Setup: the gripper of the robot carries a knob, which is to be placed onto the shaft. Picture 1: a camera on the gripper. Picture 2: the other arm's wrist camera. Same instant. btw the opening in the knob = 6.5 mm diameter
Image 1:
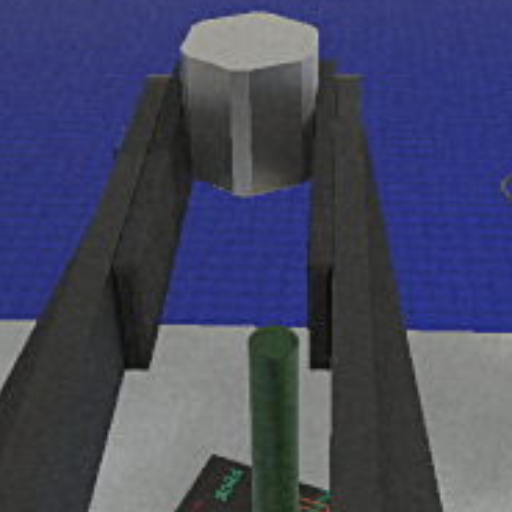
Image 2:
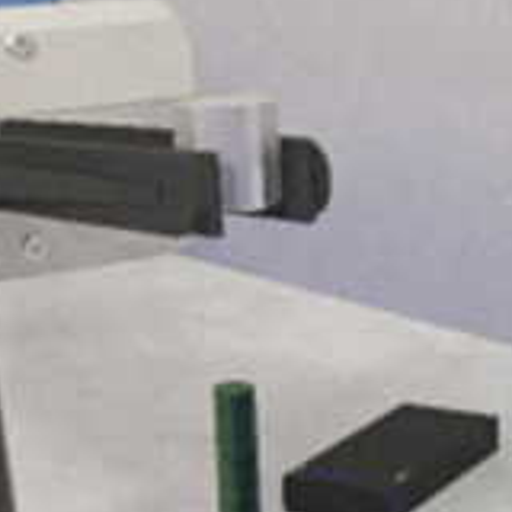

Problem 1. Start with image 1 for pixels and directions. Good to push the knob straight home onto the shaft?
Not yet. Move the knob 1.7 mm right and 1.1 mm farther from the camera. Then push it straight on.
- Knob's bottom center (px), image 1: x=254, y=161
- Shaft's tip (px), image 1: x=273, y=341
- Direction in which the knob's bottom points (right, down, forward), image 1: [-0.02, 0.91, 0.42]
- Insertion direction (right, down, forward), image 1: [-0.02, 0.91, 0.42]
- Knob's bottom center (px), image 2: x=229, y=203
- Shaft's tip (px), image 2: x=234, y=387
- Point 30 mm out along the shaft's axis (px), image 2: x=224, y=180
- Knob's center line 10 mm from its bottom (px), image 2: x=226, y=133
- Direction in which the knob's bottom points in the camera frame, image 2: [0.06, 0.99, 0.13]
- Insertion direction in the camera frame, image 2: [0.06, 0.99, 0.13]
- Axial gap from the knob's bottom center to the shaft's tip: 26.3 mm
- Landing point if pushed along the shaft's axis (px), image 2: x=238, y=383
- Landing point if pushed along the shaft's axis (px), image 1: x=258, y=348
